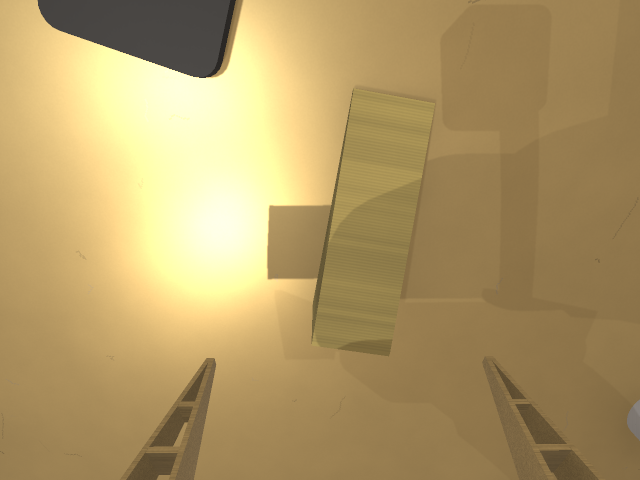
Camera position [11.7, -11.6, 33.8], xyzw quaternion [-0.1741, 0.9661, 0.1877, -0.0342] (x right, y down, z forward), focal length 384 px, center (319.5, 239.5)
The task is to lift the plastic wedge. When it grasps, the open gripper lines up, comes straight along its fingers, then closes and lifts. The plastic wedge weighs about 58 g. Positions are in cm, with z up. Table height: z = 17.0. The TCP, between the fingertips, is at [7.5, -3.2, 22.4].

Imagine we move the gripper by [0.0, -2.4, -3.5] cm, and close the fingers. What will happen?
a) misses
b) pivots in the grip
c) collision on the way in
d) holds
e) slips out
d

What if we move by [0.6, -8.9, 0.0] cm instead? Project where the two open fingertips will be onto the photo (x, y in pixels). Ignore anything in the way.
[273, 117] and [621, 114]

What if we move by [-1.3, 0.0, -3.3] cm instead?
[262, 320] and [480, 319]

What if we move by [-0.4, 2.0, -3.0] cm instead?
[228, 352] and [442, 351]

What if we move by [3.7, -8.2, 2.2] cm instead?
[122, 103] and [559, 99]

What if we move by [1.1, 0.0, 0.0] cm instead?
[187, 353] and [457, 351]

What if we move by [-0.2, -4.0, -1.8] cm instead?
[258, 249] and [521, 247]

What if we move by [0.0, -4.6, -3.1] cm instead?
[265, 222] and [512, 220]
